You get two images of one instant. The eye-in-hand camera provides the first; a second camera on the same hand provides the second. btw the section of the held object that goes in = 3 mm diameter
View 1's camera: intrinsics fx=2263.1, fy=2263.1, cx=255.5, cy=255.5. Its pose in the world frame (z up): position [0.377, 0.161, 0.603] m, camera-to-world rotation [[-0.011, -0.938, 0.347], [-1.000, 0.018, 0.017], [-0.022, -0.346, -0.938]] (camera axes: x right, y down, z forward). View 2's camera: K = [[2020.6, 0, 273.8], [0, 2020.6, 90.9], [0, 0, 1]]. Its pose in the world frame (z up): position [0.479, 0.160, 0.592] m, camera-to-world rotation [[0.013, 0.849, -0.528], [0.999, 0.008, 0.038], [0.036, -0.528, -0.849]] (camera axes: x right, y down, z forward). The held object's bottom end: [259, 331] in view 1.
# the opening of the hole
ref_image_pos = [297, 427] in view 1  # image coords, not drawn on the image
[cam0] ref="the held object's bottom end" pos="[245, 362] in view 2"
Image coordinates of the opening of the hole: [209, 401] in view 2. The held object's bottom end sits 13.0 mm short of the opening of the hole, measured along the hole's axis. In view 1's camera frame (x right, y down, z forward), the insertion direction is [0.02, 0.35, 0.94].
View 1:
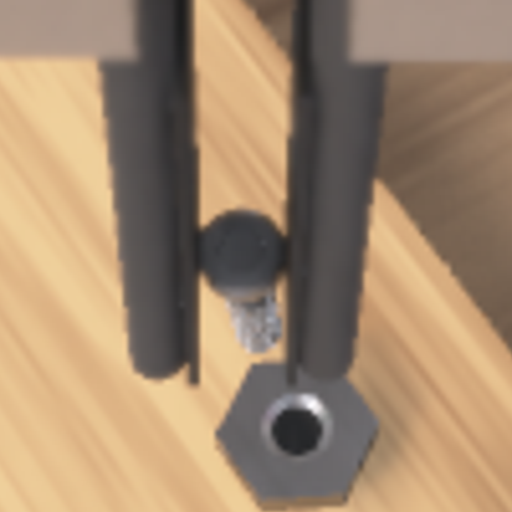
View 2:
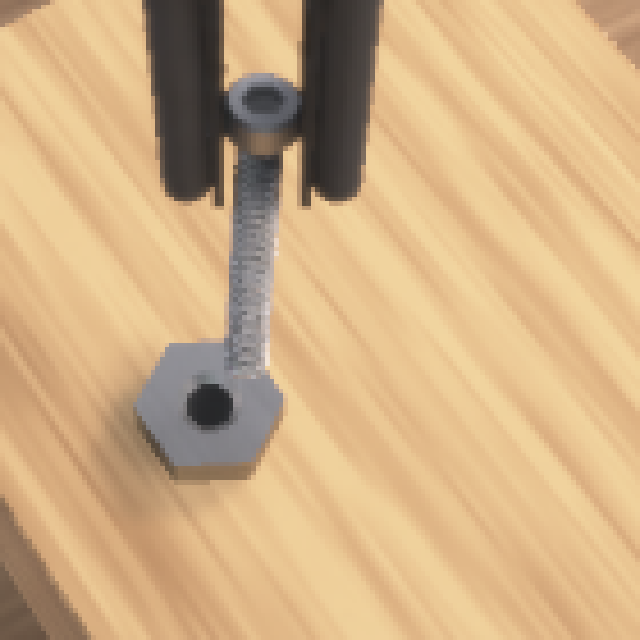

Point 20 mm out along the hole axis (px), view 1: [295, 335]
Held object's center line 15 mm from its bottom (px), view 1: [249, 290]
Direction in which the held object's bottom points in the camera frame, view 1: [0.04, 0.19, 0.98]
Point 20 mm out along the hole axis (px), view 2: [212, 279]
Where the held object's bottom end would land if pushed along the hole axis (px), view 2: [241, 435]
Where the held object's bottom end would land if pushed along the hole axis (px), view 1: [263, 390]
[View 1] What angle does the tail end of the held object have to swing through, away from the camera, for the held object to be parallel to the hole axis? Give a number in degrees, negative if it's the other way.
10
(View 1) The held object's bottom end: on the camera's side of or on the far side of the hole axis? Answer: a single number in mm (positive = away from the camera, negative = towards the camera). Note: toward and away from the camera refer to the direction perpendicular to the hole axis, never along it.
2.7
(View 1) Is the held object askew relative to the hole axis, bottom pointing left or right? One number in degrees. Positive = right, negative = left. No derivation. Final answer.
1
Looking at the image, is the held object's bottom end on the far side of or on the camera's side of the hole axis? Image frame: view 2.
Camera's side
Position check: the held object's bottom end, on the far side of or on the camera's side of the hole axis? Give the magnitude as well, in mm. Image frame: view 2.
2.6 mm to the camera's side
